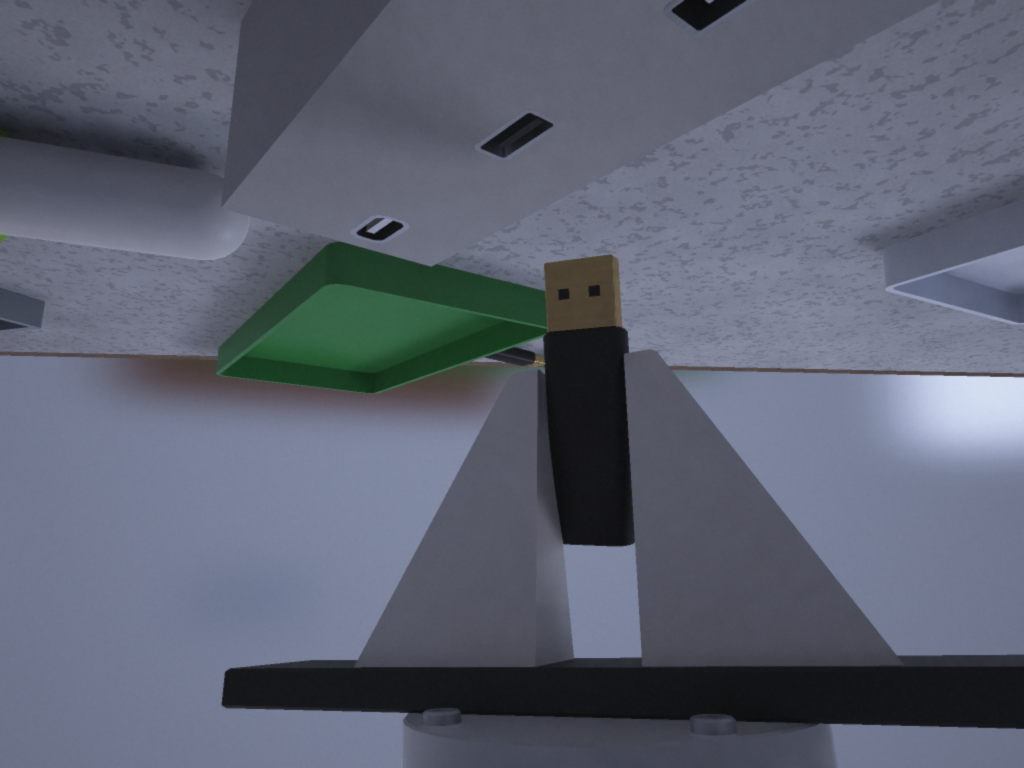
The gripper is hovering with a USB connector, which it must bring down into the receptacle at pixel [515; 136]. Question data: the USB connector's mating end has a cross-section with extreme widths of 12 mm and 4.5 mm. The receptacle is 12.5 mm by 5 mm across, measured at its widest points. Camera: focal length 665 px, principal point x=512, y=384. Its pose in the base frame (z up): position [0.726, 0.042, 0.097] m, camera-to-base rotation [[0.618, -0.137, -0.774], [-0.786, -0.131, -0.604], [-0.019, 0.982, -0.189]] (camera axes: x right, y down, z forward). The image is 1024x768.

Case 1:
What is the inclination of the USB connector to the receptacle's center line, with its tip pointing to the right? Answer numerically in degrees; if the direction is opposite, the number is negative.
-4

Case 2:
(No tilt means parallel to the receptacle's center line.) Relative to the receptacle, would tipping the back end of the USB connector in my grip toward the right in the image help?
No

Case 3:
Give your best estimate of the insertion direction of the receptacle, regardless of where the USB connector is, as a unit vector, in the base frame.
[0.00, 0.00, -1.00]

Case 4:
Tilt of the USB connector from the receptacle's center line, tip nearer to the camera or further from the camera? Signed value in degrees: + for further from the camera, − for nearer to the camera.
-11

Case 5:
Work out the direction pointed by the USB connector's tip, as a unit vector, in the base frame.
[0.10, 0.17, -0.98]

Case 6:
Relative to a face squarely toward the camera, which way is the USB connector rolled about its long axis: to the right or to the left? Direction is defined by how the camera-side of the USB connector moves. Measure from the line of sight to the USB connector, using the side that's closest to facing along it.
left

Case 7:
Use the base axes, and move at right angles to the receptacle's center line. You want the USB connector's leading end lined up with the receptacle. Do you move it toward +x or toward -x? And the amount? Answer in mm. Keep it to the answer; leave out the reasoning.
+x, 3.9 mm

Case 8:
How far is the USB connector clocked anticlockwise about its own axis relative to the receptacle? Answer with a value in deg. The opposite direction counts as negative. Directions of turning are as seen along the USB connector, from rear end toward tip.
-29

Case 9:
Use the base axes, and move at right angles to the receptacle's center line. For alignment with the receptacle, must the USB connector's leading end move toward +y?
yes

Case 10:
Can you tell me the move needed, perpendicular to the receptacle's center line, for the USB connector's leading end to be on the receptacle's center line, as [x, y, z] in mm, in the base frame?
[3.9, 17.6, 0.0]

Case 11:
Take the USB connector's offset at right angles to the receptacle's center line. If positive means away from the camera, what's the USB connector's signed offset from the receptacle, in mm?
+14.6 mm

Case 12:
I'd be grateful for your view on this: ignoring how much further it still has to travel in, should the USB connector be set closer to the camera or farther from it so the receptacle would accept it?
closer

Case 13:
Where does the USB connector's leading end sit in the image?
x=580, y=260

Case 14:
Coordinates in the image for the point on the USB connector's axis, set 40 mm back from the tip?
x=594, y=496

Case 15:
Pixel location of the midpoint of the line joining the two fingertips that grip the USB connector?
x=583, y=365

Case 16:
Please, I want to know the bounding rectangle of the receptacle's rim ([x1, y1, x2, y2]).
[478, 111, 555, 158]

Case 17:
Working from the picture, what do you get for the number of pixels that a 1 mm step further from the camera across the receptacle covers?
3.6

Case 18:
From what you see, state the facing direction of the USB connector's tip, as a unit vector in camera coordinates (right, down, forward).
[-0.06, -1.00, 0.01]

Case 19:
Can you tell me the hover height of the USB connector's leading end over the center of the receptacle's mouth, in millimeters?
14.4 mm

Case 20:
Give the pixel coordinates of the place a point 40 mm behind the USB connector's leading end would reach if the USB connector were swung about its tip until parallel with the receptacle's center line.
x=581, y=499

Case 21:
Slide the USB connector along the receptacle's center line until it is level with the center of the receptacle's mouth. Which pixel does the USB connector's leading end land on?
x=580, y=182
